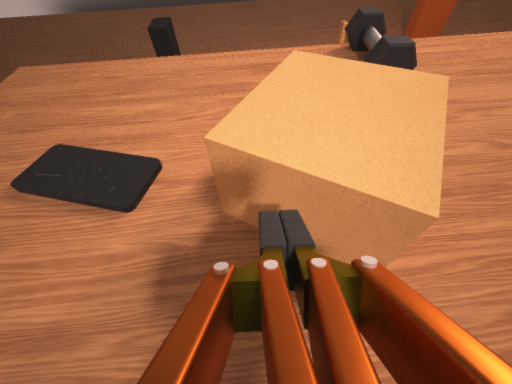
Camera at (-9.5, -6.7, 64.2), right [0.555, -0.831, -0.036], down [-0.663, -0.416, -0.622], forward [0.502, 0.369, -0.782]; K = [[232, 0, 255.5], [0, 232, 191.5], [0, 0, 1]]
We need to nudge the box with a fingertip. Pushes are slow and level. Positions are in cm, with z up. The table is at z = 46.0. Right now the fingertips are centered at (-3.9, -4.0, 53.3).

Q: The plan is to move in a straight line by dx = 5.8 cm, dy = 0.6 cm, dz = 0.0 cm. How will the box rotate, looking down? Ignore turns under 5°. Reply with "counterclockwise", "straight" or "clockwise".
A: straight

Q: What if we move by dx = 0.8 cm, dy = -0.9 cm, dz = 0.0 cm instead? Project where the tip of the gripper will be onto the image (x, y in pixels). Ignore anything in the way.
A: (299, 225)

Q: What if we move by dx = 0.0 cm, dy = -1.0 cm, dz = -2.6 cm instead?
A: (290, 258)
